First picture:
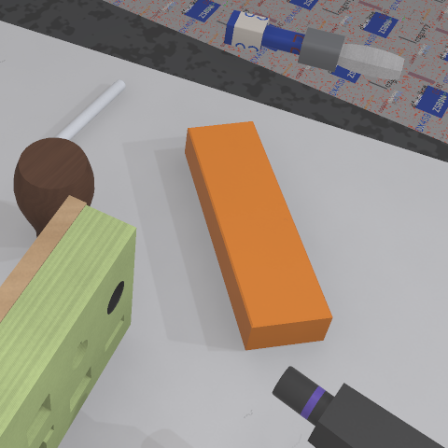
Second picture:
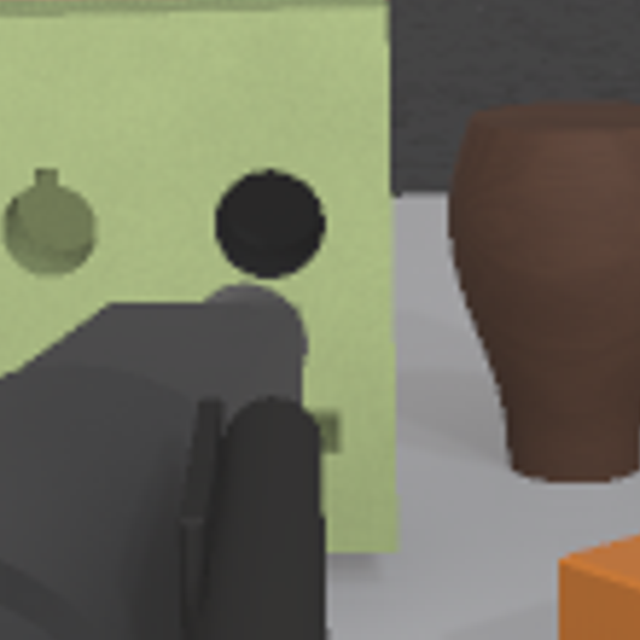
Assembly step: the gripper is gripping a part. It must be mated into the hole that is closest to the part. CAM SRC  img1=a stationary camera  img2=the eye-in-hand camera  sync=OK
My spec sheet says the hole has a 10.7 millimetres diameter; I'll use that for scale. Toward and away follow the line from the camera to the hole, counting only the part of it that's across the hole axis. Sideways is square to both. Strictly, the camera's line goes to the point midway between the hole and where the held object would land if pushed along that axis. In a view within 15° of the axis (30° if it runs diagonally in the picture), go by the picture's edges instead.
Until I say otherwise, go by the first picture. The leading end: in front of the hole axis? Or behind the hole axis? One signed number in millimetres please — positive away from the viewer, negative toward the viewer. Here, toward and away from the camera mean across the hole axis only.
-1.2
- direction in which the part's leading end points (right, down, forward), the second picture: [0.21, -0.22, 0.95]
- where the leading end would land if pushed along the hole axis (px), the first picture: (114, 297)
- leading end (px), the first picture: (281, 379)
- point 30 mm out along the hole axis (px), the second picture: (264, 288)
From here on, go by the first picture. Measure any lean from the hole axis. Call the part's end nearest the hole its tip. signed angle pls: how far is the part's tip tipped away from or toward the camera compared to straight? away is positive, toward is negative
+4°
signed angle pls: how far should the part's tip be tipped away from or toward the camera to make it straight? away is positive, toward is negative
-4°
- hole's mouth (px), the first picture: (115, 297)
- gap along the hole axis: 53.9 mm
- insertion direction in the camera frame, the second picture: [0.02, -0.20, 0.98]
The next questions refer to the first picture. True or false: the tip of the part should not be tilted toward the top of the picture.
True
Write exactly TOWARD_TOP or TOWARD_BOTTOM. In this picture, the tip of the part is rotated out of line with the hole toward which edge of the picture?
TOWARD_TOP
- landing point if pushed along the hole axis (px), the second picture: (262, 215)
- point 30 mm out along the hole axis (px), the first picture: (204, 341)
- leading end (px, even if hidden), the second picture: (249, 340)
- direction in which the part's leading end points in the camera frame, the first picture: [-0.75, -0.48, 0.46]
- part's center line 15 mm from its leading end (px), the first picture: (328, 414)
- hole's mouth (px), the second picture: (269, 224)
